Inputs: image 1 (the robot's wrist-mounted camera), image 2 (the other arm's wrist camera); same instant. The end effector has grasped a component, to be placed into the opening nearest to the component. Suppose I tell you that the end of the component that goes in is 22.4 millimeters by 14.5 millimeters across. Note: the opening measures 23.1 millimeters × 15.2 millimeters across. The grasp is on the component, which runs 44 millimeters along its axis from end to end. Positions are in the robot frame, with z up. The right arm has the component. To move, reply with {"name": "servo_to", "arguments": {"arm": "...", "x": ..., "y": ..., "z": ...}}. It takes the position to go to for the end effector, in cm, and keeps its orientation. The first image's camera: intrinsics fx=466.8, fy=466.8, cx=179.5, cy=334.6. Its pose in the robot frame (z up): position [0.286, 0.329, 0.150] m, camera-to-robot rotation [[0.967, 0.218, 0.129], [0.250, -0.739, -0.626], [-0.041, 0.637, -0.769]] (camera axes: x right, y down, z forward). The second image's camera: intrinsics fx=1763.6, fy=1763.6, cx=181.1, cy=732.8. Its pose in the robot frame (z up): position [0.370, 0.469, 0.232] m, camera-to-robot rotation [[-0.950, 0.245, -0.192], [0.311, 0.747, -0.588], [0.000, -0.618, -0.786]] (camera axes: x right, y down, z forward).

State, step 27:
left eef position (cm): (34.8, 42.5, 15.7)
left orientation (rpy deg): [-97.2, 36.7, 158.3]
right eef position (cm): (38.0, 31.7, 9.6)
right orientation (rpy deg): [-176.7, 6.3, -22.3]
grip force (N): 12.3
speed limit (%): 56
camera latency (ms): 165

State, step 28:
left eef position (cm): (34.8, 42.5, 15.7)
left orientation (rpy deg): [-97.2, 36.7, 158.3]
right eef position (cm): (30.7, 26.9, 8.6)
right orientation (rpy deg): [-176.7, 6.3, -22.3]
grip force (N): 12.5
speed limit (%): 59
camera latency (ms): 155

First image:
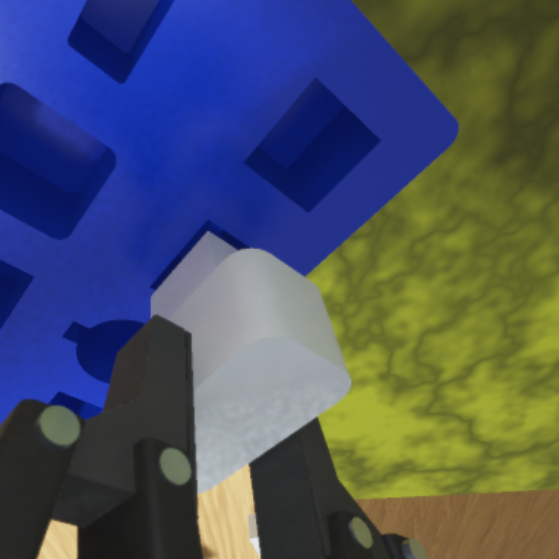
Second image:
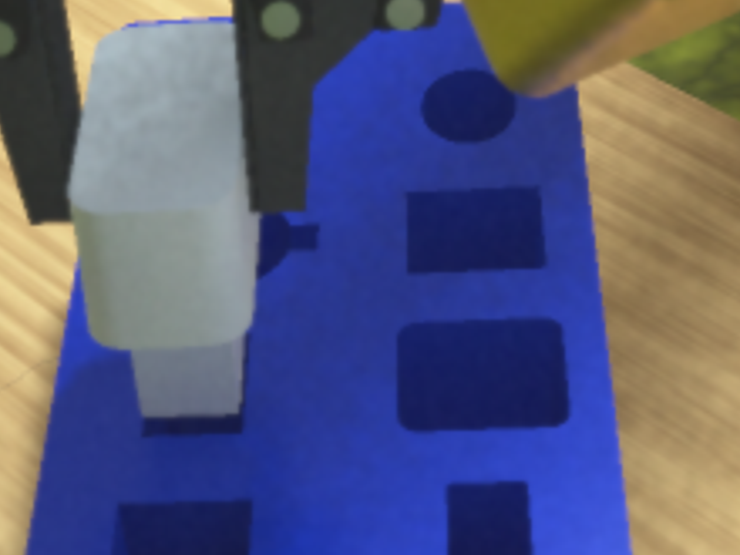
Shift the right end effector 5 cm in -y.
{"name": "servo_to", "arguments": {"arm": "right", "x": 30.7, "y": 21.9, "z": 8.6}}
